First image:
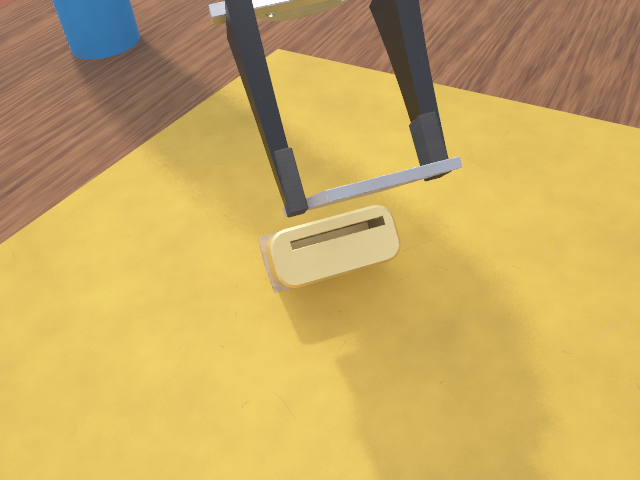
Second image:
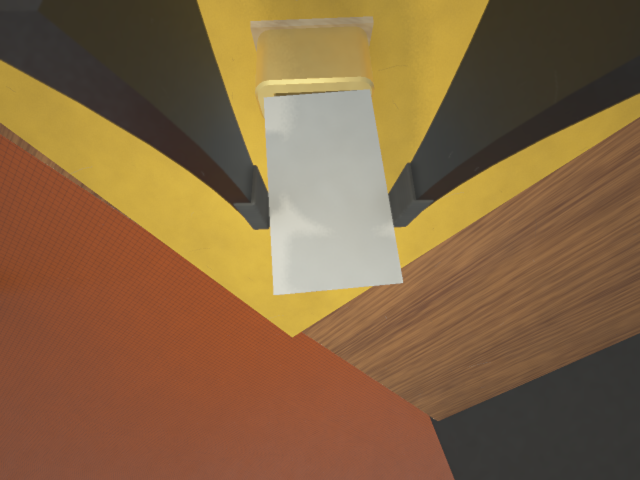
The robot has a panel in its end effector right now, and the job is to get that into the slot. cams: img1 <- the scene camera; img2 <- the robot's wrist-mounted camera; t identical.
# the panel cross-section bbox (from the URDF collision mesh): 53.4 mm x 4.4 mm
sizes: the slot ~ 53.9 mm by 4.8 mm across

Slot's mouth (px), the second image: [319, 95]
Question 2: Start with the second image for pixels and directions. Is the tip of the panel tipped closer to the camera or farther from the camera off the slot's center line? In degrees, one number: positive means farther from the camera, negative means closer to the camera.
-3
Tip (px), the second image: [317, 96]
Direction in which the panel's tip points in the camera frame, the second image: [-0.09, -0.97, 0.22]
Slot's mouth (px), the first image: [338, 232]
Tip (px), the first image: [332, 199]
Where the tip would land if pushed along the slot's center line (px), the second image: [315, 67]
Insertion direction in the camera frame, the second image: [-0.04, -0.96, 0.27]
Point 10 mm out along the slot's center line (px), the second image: [320, 108]
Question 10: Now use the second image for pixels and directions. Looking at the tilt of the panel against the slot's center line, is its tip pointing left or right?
Left
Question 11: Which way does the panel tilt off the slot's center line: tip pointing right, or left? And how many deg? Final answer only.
3° left
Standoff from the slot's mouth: 19.4 mm
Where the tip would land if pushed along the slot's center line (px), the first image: [326, 204]
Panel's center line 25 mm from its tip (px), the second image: [321, 139]
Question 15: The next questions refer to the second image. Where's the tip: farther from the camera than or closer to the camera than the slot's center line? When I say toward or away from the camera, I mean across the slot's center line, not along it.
Closer
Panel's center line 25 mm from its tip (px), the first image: [345, 195]
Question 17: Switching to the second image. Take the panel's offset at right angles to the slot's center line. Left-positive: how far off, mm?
1.3 mm
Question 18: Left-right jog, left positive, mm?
-1.3 mm
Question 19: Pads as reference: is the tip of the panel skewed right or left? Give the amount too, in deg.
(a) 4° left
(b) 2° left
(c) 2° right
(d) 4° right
a
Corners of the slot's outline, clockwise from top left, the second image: [274, 93], [364, 90], [363, 97], [275, 100]
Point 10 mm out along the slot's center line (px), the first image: [341, 231]
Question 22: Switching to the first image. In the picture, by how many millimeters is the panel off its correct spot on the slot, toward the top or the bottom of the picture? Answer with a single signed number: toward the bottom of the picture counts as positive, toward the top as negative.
-15.8 mm
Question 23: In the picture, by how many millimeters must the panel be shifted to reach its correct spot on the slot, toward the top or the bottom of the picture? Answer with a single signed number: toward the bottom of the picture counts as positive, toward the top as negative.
+15.8 mm
